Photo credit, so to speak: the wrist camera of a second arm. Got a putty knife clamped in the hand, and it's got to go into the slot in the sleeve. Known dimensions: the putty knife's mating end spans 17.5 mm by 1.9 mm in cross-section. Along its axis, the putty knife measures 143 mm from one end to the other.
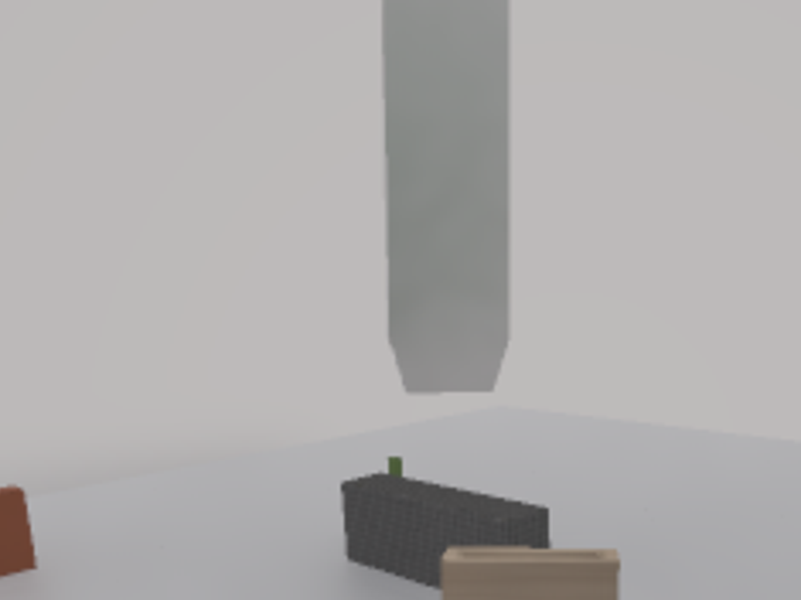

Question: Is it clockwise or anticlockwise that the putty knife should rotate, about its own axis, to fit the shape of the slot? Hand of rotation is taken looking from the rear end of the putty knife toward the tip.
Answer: clockwise

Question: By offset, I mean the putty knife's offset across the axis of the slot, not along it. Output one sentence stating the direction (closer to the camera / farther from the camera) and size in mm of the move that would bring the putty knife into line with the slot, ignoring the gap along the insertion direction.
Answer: Move it 13 mm closer to the camera.

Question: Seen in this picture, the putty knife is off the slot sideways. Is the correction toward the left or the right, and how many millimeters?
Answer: Toward the right, 11 mm

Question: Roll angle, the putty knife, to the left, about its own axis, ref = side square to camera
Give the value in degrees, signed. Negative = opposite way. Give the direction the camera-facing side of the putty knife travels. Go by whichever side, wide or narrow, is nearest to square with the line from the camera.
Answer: -13.7

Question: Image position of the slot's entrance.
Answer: (531, 554)

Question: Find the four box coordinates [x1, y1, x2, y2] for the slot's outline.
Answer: [458, 550, 603, 557]

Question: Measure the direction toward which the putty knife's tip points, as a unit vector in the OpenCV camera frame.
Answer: [-0.01, 0.99, 0.11]

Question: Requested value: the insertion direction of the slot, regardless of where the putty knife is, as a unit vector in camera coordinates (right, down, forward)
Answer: [-0.01, 0.99, 0.11]

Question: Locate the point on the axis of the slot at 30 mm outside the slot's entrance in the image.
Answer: (531, 325)

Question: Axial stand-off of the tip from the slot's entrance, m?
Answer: 0.021 m

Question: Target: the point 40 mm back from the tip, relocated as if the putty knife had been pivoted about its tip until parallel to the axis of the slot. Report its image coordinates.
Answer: (447, 103)

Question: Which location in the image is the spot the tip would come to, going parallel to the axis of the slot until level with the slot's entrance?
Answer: (451, 535)
